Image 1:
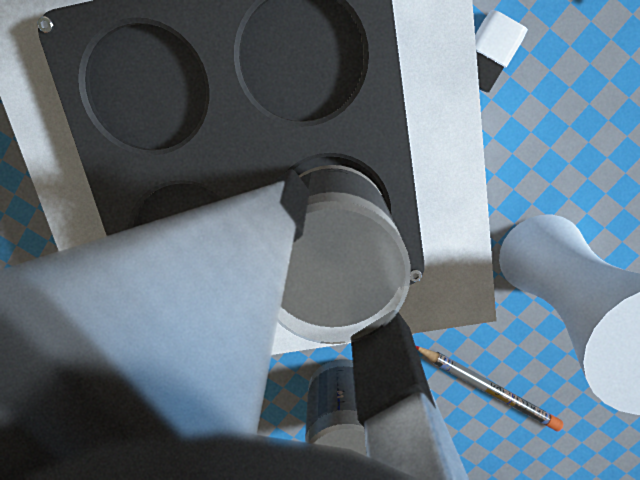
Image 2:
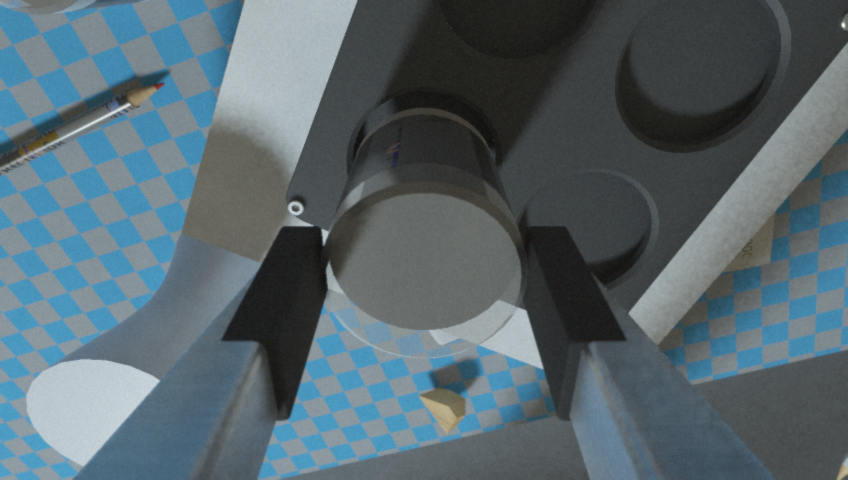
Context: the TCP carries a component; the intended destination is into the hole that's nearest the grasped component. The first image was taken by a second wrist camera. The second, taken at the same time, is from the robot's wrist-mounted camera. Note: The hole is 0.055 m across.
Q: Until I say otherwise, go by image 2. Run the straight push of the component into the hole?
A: Yes. It's lined up and straight, so guide it straight in.
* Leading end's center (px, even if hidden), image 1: (331, 219)
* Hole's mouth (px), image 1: (329, 214)
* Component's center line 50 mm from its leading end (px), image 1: (332, 256)
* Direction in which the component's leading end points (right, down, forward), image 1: [0.03, -0.32, 0.95]
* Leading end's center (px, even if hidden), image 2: (423, 176)
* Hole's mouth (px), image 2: (424, 166)
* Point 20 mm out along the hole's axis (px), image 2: (424, 186)
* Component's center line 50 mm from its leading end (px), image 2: (423, 242)
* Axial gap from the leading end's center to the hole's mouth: 9 mm
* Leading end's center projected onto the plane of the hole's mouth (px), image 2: (423, 168)
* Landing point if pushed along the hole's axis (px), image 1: (331, 213)
